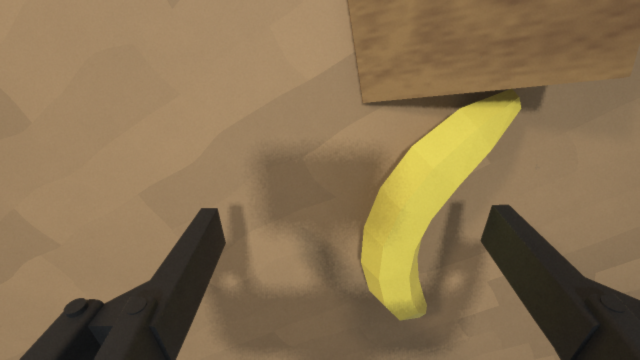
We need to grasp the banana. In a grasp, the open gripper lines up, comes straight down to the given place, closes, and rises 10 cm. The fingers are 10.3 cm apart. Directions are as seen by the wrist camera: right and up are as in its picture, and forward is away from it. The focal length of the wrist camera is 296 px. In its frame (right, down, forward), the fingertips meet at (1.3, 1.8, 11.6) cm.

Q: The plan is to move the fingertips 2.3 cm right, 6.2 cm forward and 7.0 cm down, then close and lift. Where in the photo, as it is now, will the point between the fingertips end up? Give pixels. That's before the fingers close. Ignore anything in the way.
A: (379, 325)

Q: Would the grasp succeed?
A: No.

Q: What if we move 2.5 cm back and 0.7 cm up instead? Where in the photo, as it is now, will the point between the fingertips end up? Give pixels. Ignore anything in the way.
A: (362, 216)

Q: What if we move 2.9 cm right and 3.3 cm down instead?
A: (426, 310)

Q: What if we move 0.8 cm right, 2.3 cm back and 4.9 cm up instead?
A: (386, 79)
